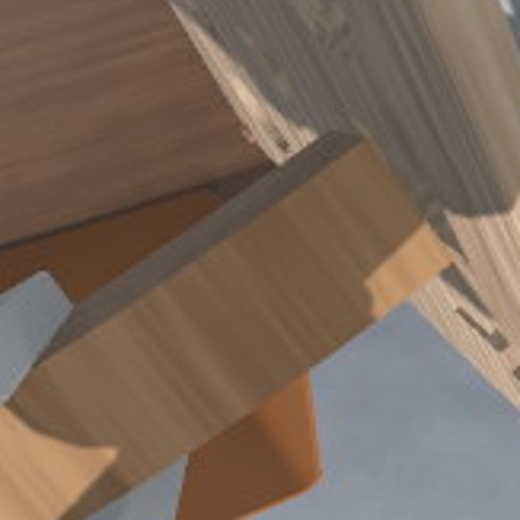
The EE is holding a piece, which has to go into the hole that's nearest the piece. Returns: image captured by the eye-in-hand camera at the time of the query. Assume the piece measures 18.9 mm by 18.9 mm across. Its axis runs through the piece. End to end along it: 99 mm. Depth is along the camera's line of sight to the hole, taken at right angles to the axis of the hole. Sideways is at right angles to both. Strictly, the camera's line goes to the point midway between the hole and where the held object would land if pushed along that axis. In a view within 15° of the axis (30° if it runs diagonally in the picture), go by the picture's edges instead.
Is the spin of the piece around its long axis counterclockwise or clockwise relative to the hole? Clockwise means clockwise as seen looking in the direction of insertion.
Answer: counterclockwise
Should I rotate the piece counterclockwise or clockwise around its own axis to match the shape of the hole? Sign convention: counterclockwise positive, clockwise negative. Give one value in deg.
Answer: -29
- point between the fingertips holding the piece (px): (82, 384)
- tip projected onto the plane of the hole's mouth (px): (402, 180)
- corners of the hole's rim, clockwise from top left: (345, 112), (426, 181), (473, 273), (394, 202)
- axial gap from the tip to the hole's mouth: 2 mm
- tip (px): (388, 191)
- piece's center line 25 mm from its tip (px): (228, 307)
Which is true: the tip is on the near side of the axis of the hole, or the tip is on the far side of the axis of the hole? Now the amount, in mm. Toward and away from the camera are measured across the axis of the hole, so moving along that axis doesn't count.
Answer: Unclear from this view: probably between 7 mm to the near side and 3 mm to the far side. I'd look again from closer, or from another side.
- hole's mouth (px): (409, 193)
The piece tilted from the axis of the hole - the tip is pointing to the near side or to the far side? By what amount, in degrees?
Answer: 0°
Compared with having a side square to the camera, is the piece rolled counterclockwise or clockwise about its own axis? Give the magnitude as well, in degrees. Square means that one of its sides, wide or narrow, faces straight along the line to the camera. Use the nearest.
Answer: 15° clockwise
